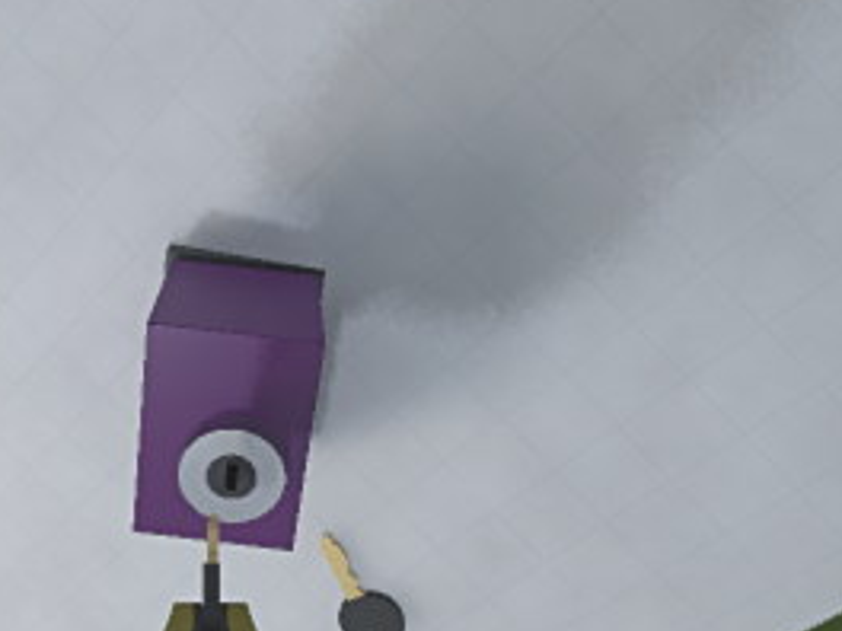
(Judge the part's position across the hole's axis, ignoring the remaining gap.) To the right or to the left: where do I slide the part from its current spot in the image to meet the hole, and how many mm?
To the right, 3.1 mm
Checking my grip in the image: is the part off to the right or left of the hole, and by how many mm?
Left, 3.1 mm
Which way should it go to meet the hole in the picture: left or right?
Right
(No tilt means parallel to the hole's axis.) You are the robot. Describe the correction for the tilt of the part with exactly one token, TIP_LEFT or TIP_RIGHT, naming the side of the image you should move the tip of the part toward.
TIP_RIGHT
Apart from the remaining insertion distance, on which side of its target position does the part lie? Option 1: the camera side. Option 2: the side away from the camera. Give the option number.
2
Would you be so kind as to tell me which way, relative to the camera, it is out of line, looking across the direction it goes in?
Away from the camera
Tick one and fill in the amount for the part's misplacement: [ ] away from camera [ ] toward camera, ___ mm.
Away from camera, 1.7 mm
